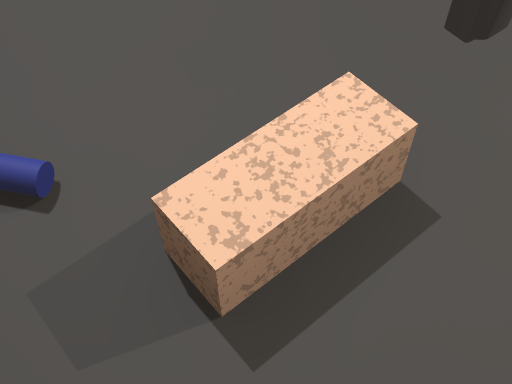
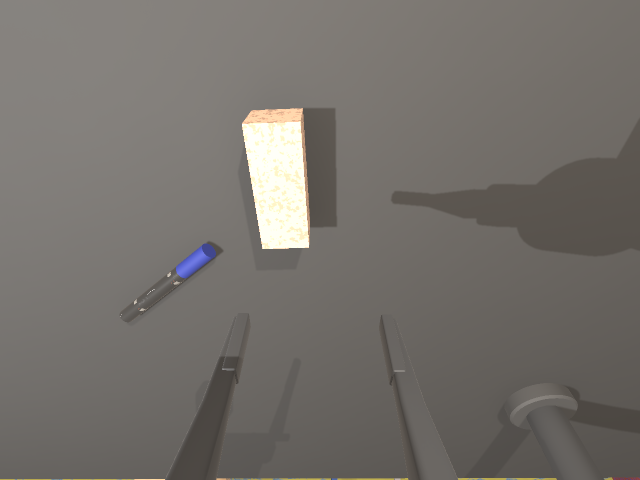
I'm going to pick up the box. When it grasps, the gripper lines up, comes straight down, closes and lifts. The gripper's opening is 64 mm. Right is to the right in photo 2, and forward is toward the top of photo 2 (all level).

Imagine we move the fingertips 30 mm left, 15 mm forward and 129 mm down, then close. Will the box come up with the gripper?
Yes

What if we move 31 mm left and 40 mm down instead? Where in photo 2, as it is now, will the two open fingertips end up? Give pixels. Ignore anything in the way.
(210, 268) and (318, 270)

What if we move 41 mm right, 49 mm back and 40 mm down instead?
(329, 325) and (423, 326)

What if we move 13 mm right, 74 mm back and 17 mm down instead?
(288, 376) and (384, 377)

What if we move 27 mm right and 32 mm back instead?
(306, 360) and (423, 361)
